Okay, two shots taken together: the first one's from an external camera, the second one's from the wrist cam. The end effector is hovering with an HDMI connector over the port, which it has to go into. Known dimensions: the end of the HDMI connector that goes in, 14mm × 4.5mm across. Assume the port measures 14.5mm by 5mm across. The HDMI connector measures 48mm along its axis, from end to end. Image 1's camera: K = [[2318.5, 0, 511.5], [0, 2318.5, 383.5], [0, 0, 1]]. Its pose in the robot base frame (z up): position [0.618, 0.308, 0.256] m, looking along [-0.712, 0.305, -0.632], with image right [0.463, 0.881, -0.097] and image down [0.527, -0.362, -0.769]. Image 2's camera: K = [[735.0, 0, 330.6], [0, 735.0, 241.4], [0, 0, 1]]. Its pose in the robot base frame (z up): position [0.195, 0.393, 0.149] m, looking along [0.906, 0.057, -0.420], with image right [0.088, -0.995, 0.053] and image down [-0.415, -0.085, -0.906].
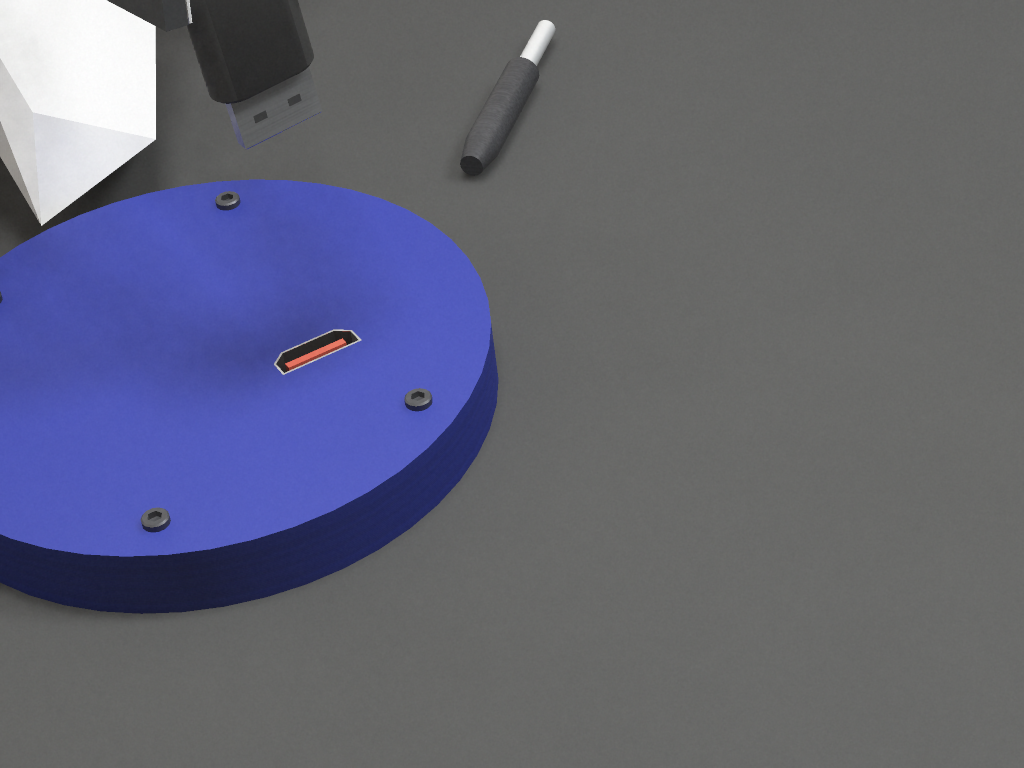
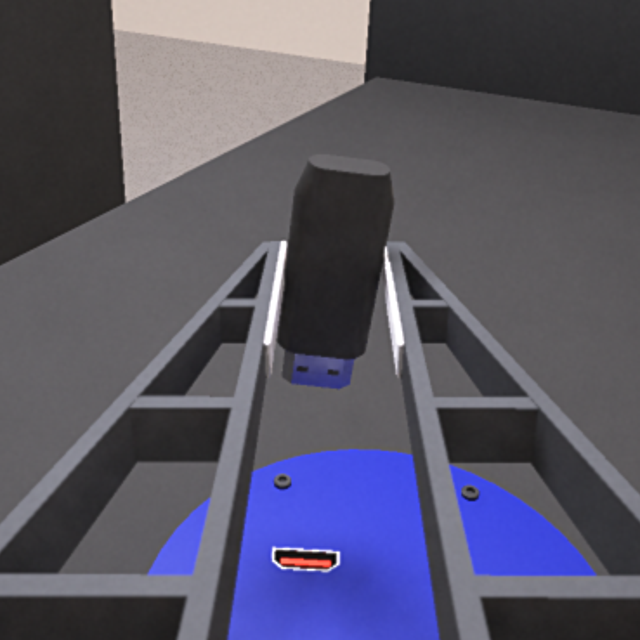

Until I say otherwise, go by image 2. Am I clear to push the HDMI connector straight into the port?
No. Tilt the HDMI connector's top 5 deg to the left and 4 deg further from the camera, pivoting on its tip. Move the HDMI connector 3.0 mm nearer to the camera. Then push it straight in.
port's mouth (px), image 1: (315, 349)
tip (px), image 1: (278, 126)
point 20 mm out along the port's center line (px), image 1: (296, 255)
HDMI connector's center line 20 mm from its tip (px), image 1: (243, 16)
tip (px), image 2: (315, 380)
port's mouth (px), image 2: (305, 559)
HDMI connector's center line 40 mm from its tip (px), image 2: (343, 205)
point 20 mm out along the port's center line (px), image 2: (309, 492)
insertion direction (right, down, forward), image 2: [-0.05, 0.91, 0.42]
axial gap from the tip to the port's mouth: 47.2 mm
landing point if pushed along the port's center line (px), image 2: (306, 549)
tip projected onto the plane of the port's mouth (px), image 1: (322, 358)
